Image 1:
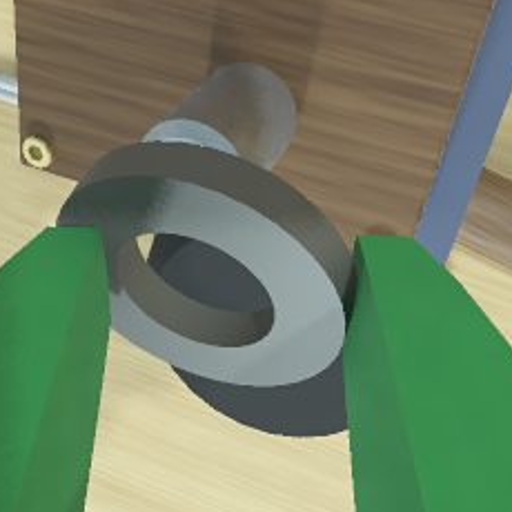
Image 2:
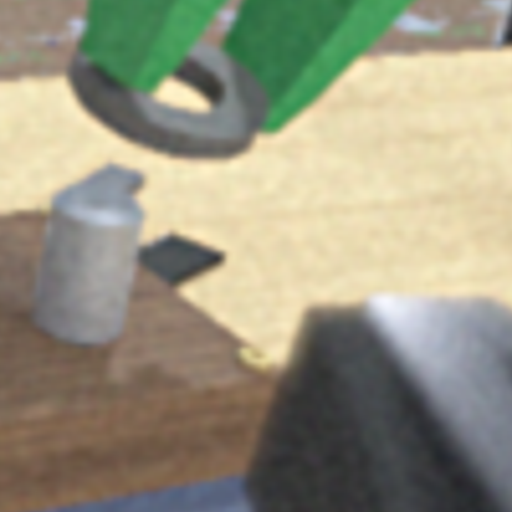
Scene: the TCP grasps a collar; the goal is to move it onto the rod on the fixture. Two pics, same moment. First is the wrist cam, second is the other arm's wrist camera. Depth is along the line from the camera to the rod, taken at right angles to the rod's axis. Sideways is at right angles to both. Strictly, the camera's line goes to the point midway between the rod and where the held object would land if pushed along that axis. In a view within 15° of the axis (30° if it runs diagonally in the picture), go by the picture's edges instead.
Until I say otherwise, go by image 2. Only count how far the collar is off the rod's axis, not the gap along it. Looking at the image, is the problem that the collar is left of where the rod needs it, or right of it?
It's right of it.
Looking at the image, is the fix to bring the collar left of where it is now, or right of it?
The fix is to bring it left.
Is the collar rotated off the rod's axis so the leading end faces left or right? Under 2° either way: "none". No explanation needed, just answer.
left
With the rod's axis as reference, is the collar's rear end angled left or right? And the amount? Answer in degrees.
11° right
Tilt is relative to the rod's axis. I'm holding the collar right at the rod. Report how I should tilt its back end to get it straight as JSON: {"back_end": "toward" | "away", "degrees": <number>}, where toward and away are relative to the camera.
{"back_end": "away", "degrees": 11}
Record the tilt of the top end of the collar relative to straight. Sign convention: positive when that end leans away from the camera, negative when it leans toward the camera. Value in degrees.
-11°
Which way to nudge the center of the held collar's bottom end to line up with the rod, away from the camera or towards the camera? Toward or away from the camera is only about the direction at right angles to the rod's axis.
towards
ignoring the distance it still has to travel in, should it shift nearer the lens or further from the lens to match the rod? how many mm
nearer the lens, 8.4 mm
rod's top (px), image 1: (185,182)
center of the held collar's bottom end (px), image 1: (211,258)
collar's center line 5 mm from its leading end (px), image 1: (197,287)
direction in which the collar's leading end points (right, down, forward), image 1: [0.37, -0.76, 0.54]
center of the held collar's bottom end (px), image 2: (160,102)
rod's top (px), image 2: (100,196)
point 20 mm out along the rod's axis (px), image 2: (118,100)
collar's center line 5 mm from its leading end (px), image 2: (170,81)
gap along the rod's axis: 18.2 mm
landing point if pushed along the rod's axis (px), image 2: (143,188)
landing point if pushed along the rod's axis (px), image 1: (257,194)
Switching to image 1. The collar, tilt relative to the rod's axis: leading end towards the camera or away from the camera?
towards
